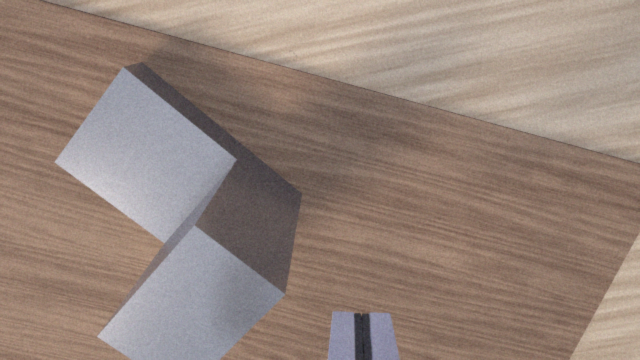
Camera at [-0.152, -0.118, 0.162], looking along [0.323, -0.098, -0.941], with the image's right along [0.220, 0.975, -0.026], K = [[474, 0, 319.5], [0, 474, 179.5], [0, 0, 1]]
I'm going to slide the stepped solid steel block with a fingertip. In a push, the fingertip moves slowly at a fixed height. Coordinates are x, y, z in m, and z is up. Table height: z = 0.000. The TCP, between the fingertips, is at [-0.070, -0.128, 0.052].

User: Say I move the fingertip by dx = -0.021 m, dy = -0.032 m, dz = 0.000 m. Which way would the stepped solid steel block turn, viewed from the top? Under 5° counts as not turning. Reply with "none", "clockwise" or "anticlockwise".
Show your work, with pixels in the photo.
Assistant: The push goes from [360, 324] to [227, 280].
In the photo, it goes mostly left.
The center of mass is at [199, 222]. Projected to the push's height, it's at [173, 262].
The push's line passes through the center of mass.
Pushing left, through the center of mass, slides it with almost no turn.
Answer: none
